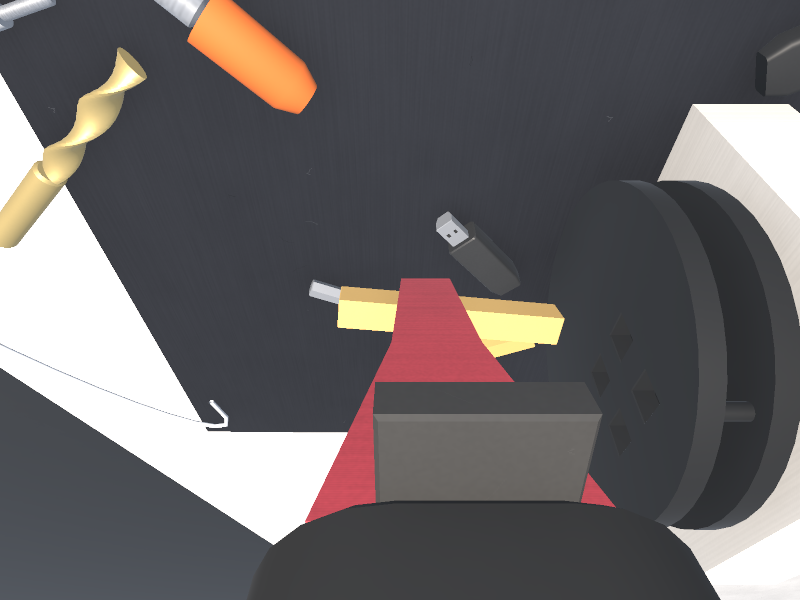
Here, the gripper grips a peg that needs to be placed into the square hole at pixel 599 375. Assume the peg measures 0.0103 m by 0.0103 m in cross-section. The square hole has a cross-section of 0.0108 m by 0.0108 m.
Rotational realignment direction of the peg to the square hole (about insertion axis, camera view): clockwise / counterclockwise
clockwise

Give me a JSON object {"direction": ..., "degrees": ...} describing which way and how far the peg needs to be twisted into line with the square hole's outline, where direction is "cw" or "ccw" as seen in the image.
{"direction": "cw", "degrees": 20}

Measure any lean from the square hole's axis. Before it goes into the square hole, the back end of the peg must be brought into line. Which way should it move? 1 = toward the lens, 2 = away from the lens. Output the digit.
2

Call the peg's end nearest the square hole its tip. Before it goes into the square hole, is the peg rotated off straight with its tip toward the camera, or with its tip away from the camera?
It's rotated with its tip away from the camera.

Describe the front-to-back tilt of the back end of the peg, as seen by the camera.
Leaning toward the camera

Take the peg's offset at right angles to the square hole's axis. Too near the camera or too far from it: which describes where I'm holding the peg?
Too near the camera.

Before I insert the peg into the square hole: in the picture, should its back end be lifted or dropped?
Dropped

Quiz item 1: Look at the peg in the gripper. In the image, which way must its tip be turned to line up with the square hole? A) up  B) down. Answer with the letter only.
A

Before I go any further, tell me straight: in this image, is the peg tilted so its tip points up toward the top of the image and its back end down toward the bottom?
No

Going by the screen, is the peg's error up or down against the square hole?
The error is up on the screen.
